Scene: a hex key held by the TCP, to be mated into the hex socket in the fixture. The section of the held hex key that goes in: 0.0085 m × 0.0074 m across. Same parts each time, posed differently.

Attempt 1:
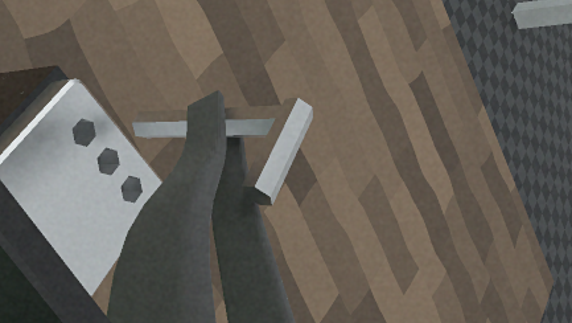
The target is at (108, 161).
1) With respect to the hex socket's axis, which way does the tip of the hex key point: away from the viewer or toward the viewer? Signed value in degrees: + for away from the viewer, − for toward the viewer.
0.0
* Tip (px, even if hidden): (141, 124)
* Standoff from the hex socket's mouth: 10.2 mm

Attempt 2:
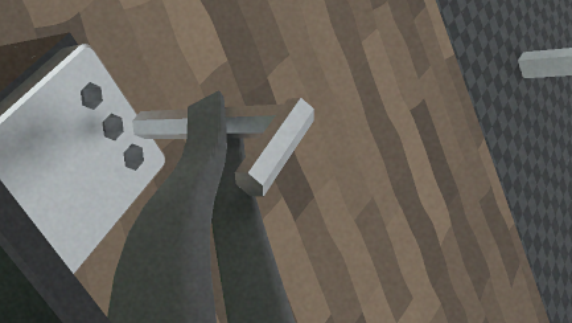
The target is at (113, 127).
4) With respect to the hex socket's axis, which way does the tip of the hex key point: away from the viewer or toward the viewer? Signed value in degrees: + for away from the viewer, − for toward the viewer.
0.0
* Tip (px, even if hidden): (141, 125)
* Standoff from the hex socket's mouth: 12.6 mm
